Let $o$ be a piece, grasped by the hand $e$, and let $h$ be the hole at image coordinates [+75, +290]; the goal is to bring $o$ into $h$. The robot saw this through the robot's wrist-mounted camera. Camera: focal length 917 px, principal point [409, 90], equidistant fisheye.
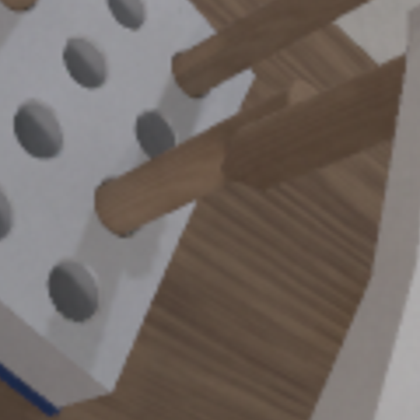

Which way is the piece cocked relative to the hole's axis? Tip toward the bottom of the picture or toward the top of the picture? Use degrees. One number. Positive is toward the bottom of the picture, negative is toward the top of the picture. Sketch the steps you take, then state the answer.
Tip at [226, 170]
30 mm back along its center line: [355, 115]
If it were straight, that would be at [350, 110]
The difference has a component of 6.6 px toward the bottom of the picture
At about 5.88 px/mm, that's 6.6 / 5.88 = 1.1 mm
Its back end leans asin(1.1 / 30) = 2° that way, so its tip points toward the top of the picture
Answer: -2

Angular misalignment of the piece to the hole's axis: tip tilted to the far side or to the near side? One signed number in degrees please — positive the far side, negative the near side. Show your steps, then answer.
If it were straight, the piece would be seen about 51° from end-on
It's seen about 52° from end-on
Its back end leans 52 - 51 = 1° to the far side, so its tip points to the near side
Answer: -1

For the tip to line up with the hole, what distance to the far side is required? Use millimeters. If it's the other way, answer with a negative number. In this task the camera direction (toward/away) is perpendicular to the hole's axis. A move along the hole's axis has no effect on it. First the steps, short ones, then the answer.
Tip at [226, 170], hole at [75, 290]
Gap along the axis ≈ 44.6 mm
Pushed straight in, it lands at [86, 238]
Its miss has a component of 31.9 px to the far side
Scale that way ≈ 3.49 px/mm
Offset = 31.9 / 3.49 = 9.1 mm
Answer: -9.1

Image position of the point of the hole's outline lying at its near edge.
[53, 301]

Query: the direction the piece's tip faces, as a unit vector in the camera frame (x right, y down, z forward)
[-0.83, 0.36, 0.42]
